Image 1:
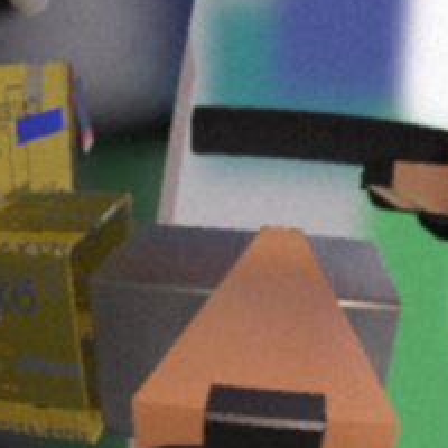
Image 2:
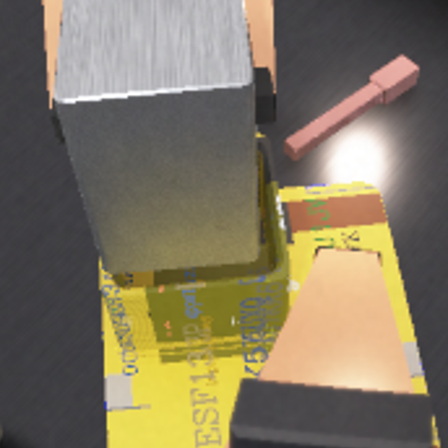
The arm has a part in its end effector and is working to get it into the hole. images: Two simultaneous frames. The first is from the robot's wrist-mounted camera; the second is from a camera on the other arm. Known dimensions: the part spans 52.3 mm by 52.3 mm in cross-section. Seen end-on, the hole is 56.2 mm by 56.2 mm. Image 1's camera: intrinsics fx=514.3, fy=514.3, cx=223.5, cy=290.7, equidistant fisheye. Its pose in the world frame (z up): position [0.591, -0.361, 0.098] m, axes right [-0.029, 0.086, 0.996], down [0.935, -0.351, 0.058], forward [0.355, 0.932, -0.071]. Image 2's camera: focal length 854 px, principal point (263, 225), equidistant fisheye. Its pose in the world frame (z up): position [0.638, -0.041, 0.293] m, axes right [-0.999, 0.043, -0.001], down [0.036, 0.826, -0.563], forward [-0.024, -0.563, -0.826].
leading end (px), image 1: (121, 319)
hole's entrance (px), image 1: (111, 309)
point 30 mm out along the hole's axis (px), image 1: (203, 315)
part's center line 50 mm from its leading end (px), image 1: (274, 334)
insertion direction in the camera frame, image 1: [-1.00, -0.06, 0.07]
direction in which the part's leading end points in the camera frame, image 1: [-0.99, -0.08, 0.10]
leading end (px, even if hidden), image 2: (178, 206)
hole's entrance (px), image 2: (189, 210)
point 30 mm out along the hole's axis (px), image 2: (182, 156)
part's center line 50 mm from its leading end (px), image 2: (163, 105)
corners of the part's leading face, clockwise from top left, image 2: (106, 158), (245, 146), (258, 260), (104, 274)
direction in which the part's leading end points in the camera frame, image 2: [0.02, 0.59, 0.80]
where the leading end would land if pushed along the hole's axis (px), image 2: (179, 211)
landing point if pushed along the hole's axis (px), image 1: (112, 319)
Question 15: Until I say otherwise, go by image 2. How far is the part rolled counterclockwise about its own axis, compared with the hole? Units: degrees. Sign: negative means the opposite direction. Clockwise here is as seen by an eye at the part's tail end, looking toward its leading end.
-1.3
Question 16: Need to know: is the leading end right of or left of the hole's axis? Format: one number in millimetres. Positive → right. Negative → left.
-4
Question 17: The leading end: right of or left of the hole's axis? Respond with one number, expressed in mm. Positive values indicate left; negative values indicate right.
4
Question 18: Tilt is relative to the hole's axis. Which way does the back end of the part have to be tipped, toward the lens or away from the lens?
Toward the lens
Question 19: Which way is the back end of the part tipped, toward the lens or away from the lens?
Away from the lens
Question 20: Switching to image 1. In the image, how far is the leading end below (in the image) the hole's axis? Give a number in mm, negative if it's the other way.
3
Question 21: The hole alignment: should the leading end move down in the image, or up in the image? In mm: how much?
up, 3 mm
